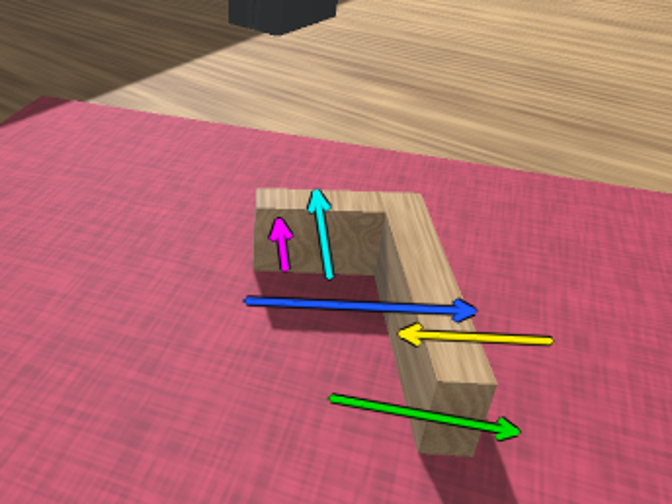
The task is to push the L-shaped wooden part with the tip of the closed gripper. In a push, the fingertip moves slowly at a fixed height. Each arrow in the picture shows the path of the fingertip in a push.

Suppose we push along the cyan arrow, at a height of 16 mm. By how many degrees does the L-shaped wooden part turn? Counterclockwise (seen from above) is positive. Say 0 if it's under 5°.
-19
